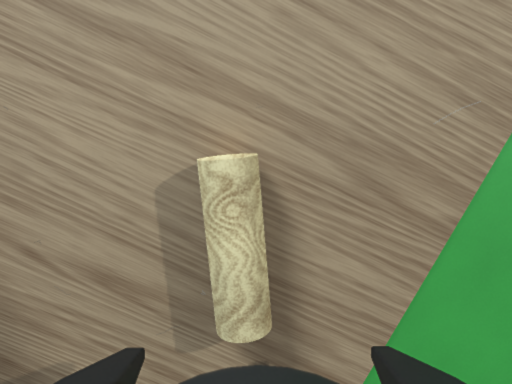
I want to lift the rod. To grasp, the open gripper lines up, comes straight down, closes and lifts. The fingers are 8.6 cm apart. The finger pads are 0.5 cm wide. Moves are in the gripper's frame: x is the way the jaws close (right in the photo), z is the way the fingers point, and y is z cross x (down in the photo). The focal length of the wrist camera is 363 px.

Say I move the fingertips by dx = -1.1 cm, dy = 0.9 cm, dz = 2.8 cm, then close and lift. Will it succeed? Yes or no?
No

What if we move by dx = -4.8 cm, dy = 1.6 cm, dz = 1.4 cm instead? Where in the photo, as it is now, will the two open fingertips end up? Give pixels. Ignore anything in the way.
(44, 368) and (246, 367)

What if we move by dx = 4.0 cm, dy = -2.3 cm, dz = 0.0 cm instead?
(249, 297) and (482, 295)
